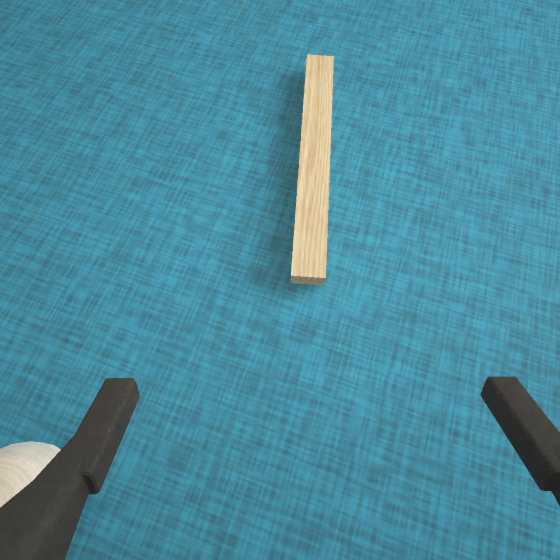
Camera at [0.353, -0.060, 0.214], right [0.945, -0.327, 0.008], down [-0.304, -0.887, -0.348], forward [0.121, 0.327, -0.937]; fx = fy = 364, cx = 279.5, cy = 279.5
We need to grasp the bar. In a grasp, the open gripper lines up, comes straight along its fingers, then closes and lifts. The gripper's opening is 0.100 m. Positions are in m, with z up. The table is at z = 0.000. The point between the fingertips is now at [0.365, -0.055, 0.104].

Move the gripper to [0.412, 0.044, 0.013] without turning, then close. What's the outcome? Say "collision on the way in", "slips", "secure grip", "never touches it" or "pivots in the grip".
secure grip

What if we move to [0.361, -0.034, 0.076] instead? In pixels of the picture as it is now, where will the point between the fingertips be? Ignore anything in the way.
[276, 339]

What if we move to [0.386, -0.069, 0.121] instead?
[422, 408]

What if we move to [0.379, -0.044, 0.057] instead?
[322, 357]

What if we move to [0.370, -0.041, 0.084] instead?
[305, 345]

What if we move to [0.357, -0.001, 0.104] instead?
[233, 236]

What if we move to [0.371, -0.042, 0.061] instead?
[305, 356]

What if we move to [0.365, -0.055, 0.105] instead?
[311, 386]

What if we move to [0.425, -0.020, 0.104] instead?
[438, 224]
